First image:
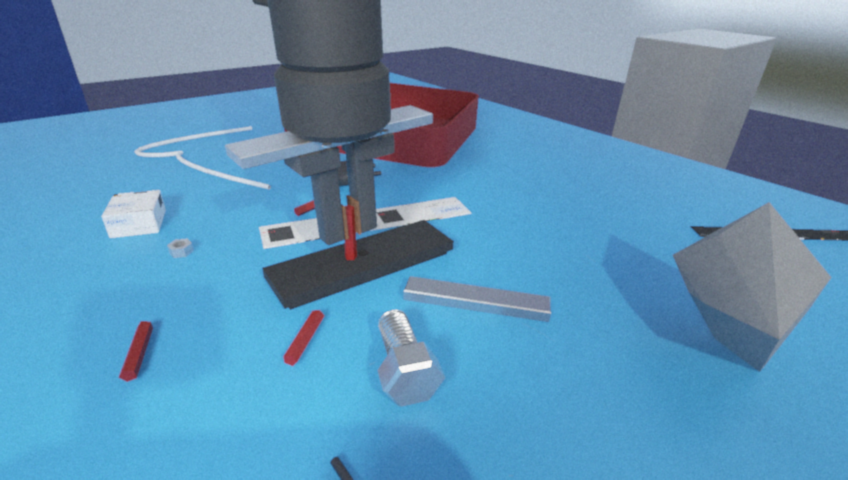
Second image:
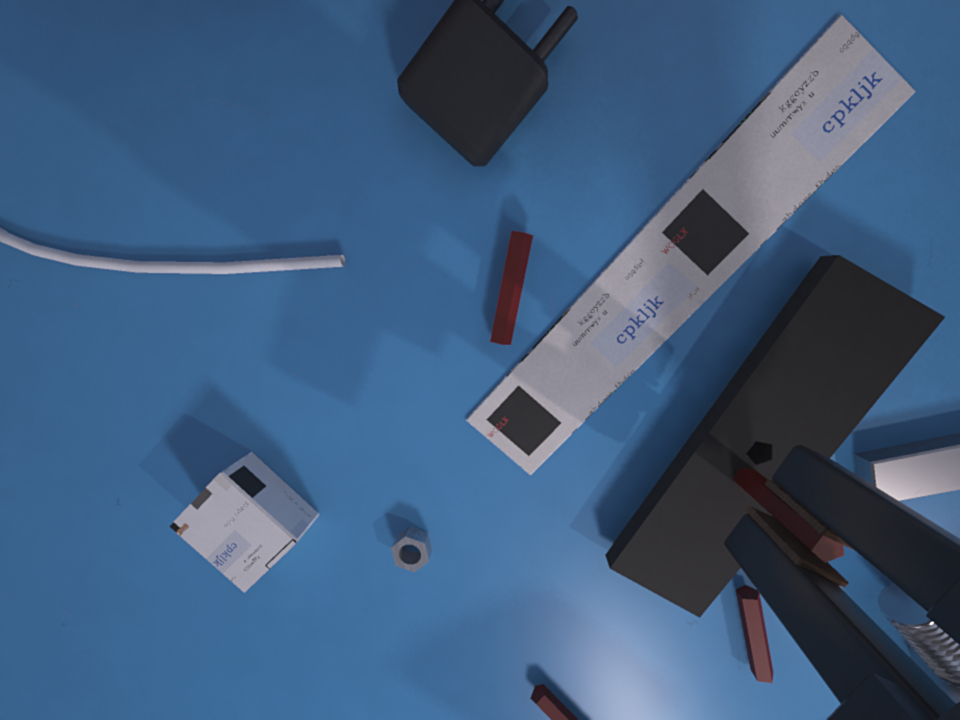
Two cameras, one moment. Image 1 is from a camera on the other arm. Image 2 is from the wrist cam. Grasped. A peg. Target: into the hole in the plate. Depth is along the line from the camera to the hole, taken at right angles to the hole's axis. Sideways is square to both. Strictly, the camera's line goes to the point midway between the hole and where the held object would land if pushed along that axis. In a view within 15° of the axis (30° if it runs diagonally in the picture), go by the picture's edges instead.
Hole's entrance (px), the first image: (363, 252)
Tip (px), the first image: (350, 257)
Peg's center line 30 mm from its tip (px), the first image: (348, 215)
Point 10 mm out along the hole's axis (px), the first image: (362, 239)
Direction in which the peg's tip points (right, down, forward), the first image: [-0.04, 0.86, 0.51]
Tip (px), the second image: (745, 477)
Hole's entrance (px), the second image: (760, 452)
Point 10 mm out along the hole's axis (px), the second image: (780, 467)
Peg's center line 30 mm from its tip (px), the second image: (812, 534)
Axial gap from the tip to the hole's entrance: 0.1 mm
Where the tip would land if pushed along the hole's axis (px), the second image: (745, 477)
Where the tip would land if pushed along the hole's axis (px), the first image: (351, 257)
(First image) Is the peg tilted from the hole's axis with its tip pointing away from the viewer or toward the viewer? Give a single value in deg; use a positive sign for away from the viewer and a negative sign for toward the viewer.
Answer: 0
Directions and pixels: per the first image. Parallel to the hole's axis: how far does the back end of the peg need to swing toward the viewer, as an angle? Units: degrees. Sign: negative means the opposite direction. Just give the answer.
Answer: 0
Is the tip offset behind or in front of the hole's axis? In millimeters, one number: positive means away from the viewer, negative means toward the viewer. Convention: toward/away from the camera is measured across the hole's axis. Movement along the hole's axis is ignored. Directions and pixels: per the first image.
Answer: -4.8
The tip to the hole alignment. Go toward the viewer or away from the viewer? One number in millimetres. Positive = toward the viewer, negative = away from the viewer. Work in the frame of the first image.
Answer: -4.8
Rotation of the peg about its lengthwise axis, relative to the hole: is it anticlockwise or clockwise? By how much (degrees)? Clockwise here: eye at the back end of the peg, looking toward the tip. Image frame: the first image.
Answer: Anticlockwise, 4 degrees
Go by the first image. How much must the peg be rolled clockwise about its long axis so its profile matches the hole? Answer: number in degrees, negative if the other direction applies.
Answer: +4
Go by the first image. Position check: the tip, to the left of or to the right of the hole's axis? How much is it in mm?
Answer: Left, 7.9 mm
